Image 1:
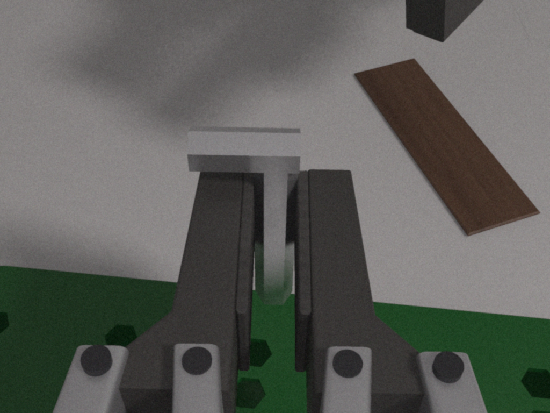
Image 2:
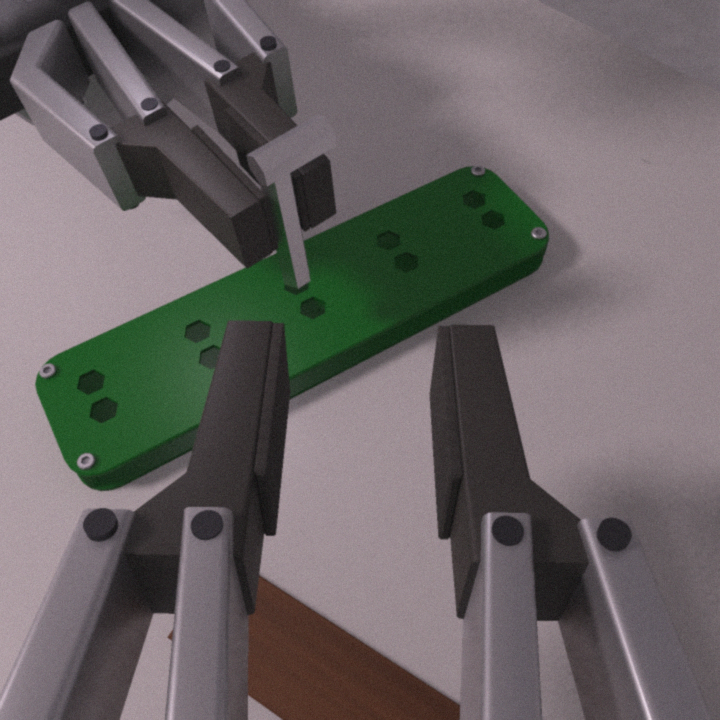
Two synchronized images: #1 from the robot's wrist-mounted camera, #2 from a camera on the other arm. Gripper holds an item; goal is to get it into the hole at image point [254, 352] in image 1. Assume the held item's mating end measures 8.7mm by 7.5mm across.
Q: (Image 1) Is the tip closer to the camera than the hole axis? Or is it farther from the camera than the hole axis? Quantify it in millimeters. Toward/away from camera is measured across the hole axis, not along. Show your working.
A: Image 1: tip at (273, 292), hole at (254, 352)
Image 2: tip at (296, 277), hole at (312, 307)
Let g be the gap along the axis, d the offset away from image 1's camera, and s the offset to the right in image 1
s ≈ 5.7 mm
In image 1 it looks 13.2 mm out along the axis: 0.49 g + 0.87 d - 0.03 s = 13.2
In image 2 it looks 9.2 mm out along the axis: 0.59 g - 0.67 d - 0.45 s = 9.2
Solving: g = 22.8 mm, d = 2.5 mm
Final answer: farther, 2.5 mm

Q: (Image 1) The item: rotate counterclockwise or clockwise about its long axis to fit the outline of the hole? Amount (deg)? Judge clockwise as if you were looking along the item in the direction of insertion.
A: clockwise, 7 deg

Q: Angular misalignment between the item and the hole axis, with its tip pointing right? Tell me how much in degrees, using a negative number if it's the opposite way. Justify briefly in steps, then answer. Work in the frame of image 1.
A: Tip at (273, 292)
30 mm back along its center line: (275, 206)
If it were straight, that would be at (269, 207)
The difference has a component of 5.9 px right
At about 4.97 px/mm, that's 5.9 / 4.97 = 1.2 mm
Its rear end leans asin(1.2 / 30) = 2° that way, so its tip points left
Final answer: -2
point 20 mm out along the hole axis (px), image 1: (250, 309)
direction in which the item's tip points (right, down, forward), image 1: [-0.01, 0.67, 0.74]
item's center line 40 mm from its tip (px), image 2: (275, 178)
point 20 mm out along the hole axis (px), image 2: (307, 267)
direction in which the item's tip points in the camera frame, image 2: [0.06, 0.50, 0.86]
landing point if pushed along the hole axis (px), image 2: (304, 322)
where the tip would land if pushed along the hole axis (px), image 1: (276, 342)

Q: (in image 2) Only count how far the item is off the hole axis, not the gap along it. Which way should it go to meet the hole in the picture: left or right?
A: Right
